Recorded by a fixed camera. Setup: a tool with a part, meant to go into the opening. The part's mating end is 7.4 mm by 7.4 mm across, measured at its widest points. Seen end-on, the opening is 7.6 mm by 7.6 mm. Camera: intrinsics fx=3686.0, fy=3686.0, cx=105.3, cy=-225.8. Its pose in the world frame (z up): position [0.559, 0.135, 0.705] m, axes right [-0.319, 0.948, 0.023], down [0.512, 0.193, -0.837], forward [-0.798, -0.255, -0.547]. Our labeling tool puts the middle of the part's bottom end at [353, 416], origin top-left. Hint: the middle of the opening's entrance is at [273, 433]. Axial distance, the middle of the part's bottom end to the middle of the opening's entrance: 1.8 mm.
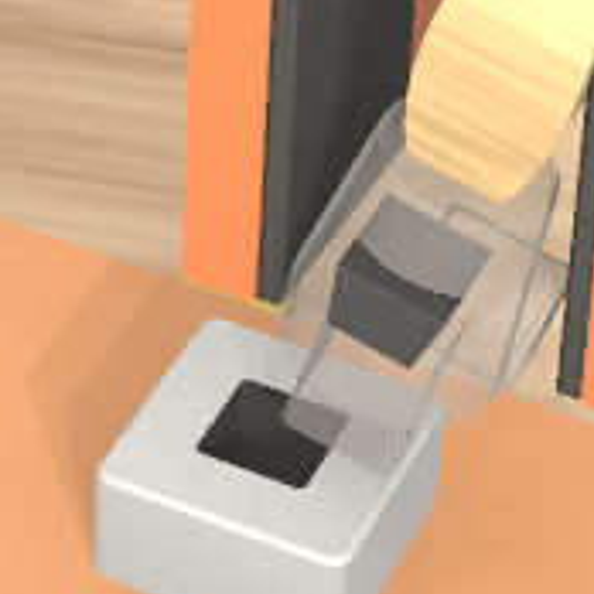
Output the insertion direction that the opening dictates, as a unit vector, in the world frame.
[0.00, 0.00, -1.00]

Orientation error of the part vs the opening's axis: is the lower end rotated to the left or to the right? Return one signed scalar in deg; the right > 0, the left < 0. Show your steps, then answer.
Lower end at [353, 416]
30 mm back along its center line: [505, 77]
If it were straight, that would be at [384, 36]
The difference has a component of 122.9 px to the right
At about 17.24 px/mm, that's 122.9 / 17.24 = 7.1 mm
Its upper end leans asin(7.1 / 30) = 14° that way, so its lower end points to the left
Answer: -14

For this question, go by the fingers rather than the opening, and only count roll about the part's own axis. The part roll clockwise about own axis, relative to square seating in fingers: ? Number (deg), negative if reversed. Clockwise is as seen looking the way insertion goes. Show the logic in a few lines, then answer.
Across its lower end, its midline runs from [302, 387] to [405, 446]
Square in the fingers, that would run from [302, 387] to [404, 446]
So it's rolled about 0°
Answer: 0

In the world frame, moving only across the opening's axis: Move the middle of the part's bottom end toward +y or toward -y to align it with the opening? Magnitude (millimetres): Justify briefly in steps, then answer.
Move to the right ≈ -5.0 mm, along [-0.22, 0.97, 0.00]
Move away from the viewer ≈ -0.2 mm, along [-0.97, -0.22, 0.00]
y: -5.0 × 0.97 + -0.2 × -0.22 = -4.8 mm
Answer: -y, 4.8 mm

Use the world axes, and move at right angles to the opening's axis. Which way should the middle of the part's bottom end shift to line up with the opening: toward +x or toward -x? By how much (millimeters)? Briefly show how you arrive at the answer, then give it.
Move to the right ≈ -5.0 mm, along [-0.22, 0.97, 0.00]
Move away from the viewer ≈ -0.2 mm, along [-0.97, -0.22, 0.00]
x: -5.0 × -0.22 + -0.2 × -0.97 = 1.3 mm
Answer: +x, 1.3 mm

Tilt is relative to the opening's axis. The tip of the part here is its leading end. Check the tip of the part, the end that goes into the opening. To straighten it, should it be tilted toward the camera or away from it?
Toward the camera

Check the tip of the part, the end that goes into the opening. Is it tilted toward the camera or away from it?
Away from it

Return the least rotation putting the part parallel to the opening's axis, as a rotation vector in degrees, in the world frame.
[14, 0, 0]
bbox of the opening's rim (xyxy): [192, 377, 352, 491]
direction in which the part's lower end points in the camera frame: [-0.25, 0.76, 0.60]
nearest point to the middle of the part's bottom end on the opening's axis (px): [274, 411]
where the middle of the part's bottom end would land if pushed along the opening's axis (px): [351, 438]
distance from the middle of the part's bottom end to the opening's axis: 5.0 mm
